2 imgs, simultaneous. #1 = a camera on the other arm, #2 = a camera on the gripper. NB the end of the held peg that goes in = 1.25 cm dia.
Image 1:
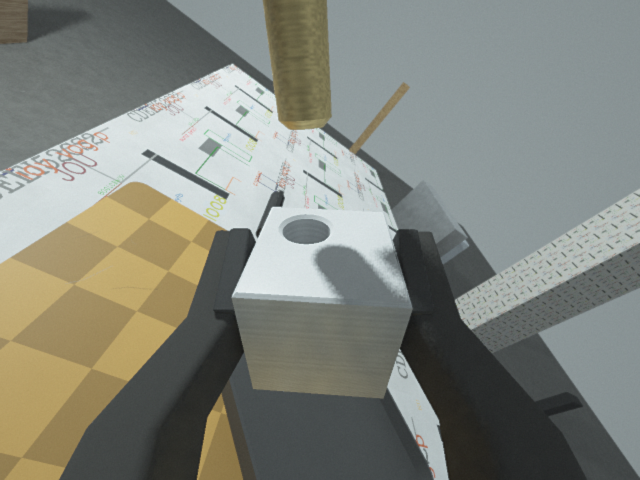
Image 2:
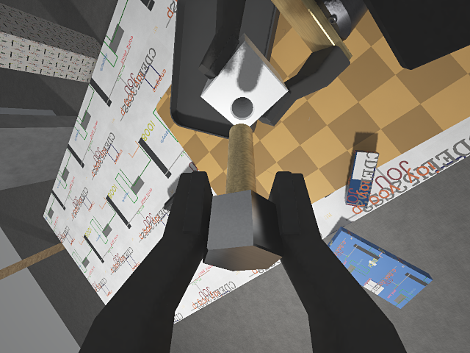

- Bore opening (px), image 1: (306, 227)
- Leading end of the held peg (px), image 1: (305, 127)
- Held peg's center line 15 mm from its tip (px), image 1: (299, 51)
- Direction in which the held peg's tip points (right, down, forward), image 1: [0.07, 0.88, 0.47]
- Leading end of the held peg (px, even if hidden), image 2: (240, 131)
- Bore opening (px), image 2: (242, 108)
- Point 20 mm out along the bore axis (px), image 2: (242, 122)
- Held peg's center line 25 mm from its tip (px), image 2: (240, 164)
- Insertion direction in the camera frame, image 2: [0.02, -0.66, 0.76]
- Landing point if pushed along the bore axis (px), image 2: (240, 110)
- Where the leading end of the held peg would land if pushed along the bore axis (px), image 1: (306, 224)
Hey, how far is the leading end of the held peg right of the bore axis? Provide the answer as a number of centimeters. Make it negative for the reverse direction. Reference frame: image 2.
-0.1
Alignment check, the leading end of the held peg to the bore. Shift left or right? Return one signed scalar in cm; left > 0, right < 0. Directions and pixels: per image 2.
-0.1
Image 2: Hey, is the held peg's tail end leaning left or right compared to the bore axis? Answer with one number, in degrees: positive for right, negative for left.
0
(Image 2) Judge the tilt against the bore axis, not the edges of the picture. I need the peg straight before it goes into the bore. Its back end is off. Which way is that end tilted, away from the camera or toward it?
Away from the camera.
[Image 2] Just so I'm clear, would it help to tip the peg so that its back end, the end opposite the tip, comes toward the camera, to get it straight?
Yes
